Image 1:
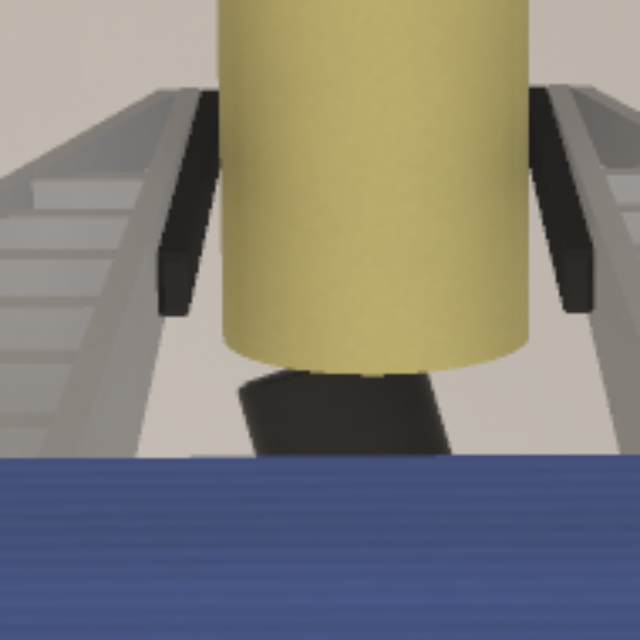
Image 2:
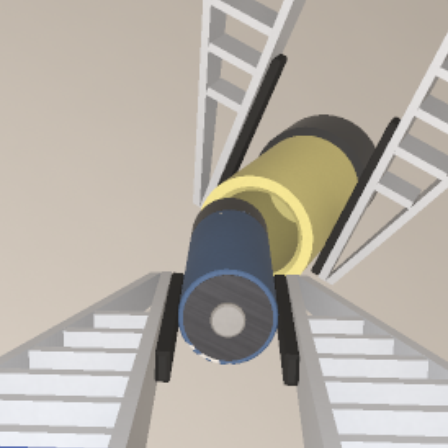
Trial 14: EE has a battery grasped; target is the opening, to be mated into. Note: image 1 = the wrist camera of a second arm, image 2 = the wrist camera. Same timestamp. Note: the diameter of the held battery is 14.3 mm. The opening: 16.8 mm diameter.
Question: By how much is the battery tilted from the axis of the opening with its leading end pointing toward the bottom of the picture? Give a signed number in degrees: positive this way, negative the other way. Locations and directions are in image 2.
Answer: 5

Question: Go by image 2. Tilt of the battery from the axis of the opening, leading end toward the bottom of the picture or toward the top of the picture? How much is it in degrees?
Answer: down, 5°

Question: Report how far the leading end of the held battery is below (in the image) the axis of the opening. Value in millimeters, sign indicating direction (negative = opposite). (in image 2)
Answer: 0
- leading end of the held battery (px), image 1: (325, 359)
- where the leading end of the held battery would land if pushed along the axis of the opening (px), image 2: (234, 230)
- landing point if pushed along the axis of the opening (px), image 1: (325, 329)
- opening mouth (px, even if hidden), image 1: (376, 333)
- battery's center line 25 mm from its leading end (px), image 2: (228, 270)
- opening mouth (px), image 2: (254, 234)

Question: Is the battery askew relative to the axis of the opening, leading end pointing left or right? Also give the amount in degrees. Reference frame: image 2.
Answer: left, 20°

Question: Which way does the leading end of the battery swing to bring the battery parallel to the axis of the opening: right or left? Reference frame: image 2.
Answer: right
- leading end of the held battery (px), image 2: (229, 234)
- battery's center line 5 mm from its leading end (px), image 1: (344, 423)

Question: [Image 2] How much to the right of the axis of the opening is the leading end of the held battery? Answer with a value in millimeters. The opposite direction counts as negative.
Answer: -4

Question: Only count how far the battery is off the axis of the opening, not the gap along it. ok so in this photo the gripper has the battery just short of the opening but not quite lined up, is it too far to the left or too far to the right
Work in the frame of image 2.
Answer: too far to the left
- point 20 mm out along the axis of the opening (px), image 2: (216, 269)
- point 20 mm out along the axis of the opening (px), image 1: (378, 589)

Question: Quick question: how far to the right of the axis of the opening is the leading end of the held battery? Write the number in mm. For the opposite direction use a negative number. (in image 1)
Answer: -4

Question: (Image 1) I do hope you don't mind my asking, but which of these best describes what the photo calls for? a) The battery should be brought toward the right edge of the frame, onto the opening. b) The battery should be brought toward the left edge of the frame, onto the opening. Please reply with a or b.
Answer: a
